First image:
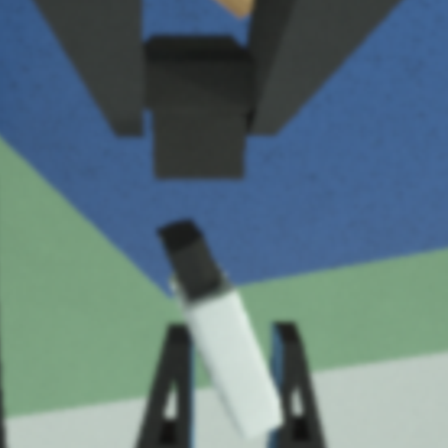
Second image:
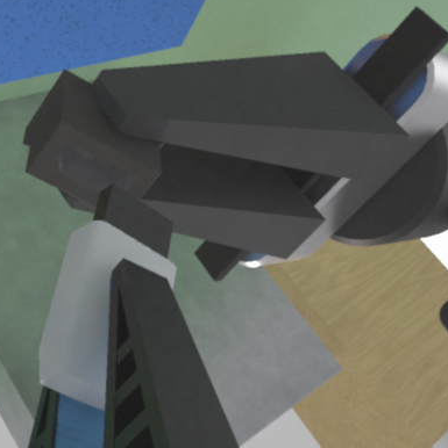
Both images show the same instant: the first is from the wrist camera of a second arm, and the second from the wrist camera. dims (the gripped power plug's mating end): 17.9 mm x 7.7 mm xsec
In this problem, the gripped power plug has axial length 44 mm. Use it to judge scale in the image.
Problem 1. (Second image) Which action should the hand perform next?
Swing the gripped power plug's back end 10.9° to the right and 17.9° toward the viewer, pivoting on its tip. Roll it 8.2° anticlockwise, as seen from its back end. Shift the gripped power plug 0.92 cm to the left and 0.15 cm toward the viewer. Then guide it straight in.
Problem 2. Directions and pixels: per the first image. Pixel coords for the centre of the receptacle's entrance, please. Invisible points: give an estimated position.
(195, 163)
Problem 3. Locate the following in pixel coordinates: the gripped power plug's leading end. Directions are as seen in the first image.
(179, 232)
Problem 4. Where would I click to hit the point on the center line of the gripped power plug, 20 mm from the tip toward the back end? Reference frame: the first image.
(214, 318)
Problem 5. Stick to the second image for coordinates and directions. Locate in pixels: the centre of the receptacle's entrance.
(93, 173)
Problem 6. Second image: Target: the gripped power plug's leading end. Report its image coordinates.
(133, 208)
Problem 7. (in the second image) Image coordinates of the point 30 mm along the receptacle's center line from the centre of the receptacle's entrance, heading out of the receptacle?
(90, 256)
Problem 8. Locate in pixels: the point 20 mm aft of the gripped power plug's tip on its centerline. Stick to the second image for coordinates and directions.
(116, 286)
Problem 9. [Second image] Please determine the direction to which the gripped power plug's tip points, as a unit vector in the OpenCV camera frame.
[0.16, -0.77, 0.62]
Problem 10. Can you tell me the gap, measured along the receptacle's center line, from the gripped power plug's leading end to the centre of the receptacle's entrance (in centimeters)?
1.19
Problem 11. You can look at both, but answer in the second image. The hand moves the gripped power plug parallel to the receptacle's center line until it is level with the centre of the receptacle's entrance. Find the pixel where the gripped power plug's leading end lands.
(132, 178)
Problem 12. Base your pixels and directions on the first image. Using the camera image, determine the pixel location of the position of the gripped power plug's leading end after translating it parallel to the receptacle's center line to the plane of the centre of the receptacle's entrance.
(179, 174)
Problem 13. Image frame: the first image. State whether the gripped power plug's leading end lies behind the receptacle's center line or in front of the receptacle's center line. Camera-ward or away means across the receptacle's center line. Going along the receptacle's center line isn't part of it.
In front
